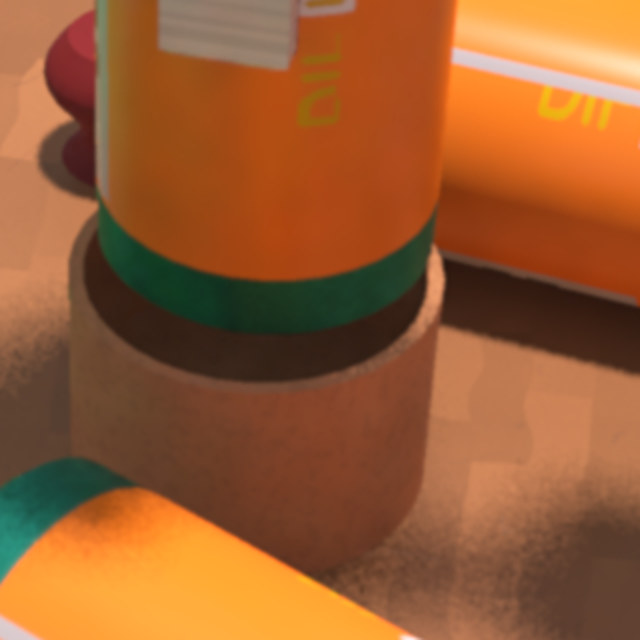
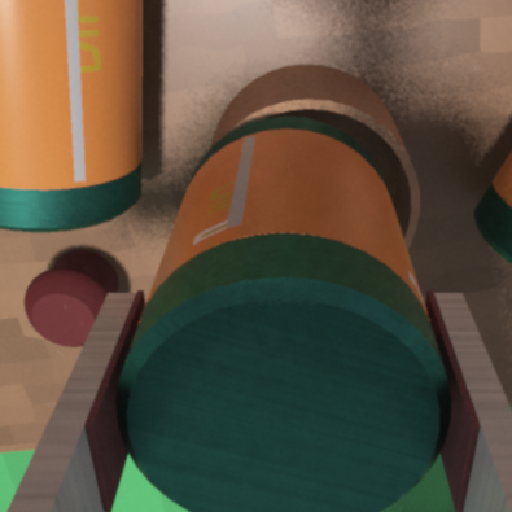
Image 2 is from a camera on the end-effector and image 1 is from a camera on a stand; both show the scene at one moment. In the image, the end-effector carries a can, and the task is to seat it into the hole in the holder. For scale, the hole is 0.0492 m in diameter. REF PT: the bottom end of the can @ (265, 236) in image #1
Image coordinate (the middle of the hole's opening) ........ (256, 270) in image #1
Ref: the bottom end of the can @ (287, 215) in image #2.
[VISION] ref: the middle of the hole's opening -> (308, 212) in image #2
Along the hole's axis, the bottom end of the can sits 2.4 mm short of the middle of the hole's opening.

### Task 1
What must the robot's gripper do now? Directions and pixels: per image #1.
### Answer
Shift the can 1.2 mm left and 4.8 mm to the near side. Then push it straight in.
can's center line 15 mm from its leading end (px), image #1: (269, 150)
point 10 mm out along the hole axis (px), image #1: (258, 213)
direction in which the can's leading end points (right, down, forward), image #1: [-0.04, 0.71, 0.70]
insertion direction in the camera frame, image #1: [-0.04, 0.71, 0.70]
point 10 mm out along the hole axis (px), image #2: (309, 230)
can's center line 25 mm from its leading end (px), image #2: (286, 265)
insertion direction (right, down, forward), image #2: [0.00, -0.54, 0.84]
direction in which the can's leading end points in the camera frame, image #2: [0.00, -0.54, 0.84]
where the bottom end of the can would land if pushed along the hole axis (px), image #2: (287, 211)
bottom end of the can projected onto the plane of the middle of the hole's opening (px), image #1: (265, 250)
